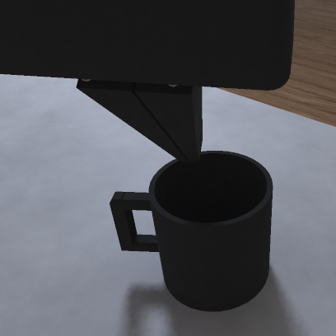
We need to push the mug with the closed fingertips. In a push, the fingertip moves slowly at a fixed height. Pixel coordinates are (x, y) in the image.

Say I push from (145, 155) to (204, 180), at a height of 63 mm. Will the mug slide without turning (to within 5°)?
No
